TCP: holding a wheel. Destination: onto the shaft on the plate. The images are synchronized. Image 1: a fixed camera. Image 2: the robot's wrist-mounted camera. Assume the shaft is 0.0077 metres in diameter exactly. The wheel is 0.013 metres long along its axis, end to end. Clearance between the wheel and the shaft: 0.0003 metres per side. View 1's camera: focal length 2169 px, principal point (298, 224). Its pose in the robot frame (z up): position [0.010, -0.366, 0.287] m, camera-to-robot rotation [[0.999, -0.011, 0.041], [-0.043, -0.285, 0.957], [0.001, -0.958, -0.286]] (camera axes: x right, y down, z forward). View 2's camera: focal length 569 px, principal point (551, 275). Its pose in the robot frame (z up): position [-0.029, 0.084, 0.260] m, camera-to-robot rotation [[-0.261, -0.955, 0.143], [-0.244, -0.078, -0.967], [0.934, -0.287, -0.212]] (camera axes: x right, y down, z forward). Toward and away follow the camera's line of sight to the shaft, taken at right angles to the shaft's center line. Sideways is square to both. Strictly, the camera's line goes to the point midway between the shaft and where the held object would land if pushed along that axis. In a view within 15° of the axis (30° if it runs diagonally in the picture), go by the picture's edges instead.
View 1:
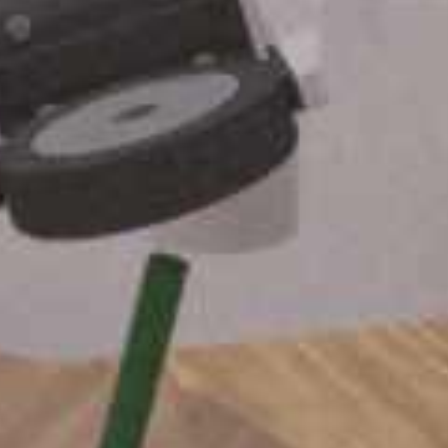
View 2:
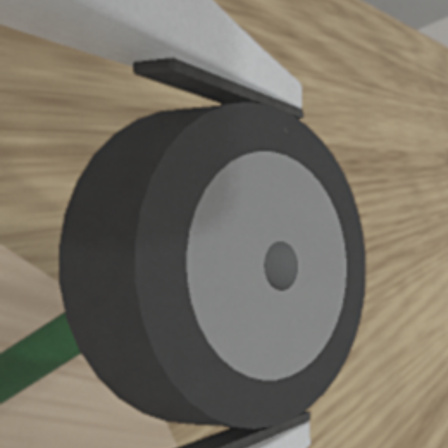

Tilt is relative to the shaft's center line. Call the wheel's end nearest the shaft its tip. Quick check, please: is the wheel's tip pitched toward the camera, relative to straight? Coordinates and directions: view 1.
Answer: Yes

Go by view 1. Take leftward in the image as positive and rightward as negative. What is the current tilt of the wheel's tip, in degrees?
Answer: -31°

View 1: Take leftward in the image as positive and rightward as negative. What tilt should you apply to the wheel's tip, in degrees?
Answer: 31°

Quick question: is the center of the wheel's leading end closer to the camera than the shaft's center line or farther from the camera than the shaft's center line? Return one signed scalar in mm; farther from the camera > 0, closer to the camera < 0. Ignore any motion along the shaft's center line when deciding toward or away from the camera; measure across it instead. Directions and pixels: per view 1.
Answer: 1.7

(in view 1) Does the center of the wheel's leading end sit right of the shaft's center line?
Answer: no
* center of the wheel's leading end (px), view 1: (157, 180)
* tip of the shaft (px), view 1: (168, 261)
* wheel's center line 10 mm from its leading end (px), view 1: (140, 128)
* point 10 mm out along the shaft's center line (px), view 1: (181, 210)
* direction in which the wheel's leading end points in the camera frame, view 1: [0.28, 0.91, 0.31]
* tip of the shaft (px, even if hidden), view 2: (153, 281)
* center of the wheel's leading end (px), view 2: (217, 267)
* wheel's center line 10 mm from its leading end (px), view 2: (267, 266)
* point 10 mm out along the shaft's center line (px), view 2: (197, 253)
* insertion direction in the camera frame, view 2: [-0.86, 0.51, 0.09]
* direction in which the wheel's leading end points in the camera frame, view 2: [-0.97, 0.01, 0.22]
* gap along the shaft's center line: 13.7 mm
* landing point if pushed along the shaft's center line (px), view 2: (154, 306)
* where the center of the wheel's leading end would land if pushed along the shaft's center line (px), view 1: (139, 250)

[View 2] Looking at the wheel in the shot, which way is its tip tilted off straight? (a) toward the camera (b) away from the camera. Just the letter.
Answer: b

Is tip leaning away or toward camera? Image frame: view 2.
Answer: away
